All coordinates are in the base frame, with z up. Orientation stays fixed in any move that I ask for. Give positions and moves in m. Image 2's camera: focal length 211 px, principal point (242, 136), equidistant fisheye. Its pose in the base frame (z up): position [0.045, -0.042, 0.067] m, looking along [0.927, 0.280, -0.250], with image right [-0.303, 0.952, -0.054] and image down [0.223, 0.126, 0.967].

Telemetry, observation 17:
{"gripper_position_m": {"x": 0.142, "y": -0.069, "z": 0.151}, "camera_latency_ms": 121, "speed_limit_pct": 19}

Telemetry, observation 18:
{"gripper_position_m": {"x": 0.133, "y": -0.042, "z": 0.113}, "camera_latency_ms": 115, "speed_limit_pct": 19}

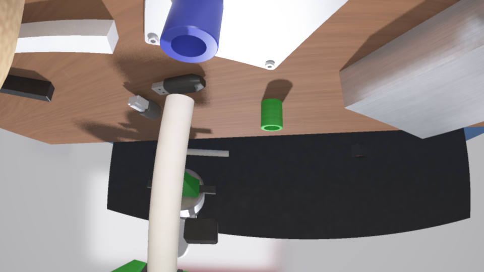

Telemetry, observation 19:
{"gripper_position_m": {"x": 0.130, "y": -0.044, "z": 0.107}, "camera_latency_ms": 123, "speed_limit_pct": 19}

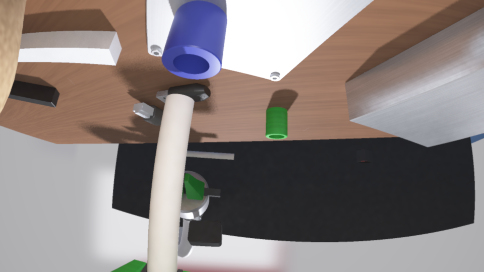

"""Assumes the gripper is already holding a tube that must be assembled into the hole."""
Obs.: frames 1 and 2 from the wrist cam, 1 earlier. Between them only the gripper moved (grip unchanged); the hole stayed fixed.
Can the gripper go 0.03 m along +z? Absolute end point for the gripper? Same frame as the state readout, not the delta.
{"x": 0.130, "y": -0.044, "z": 0.137}
